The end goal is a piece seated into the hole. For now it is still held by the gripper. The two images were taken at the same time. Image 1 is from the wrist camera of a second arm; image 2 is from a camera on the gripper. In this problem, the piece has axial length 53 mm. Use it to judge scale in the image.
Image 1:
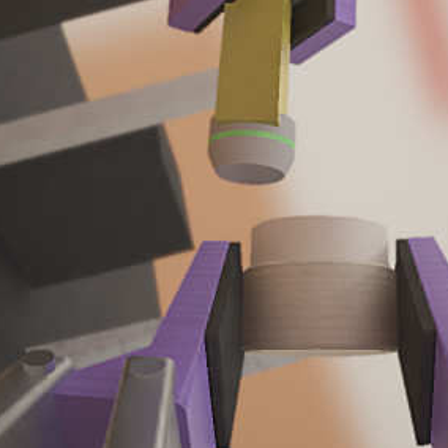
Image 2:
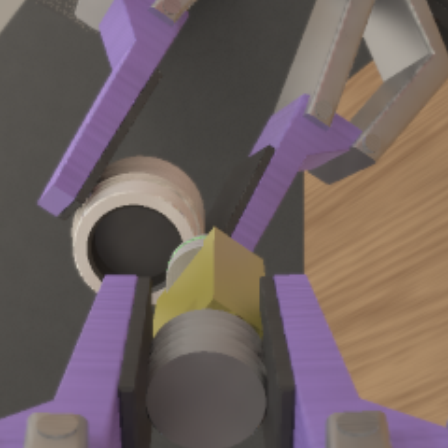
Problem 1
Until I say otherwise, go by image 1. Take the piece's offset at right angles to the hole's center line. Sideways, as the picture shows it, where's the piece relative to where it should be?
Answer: Too far left

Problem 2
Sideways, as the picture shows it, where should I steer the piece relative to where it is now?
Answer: Further right

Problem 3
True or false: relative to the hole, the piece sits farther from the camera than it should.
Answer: False
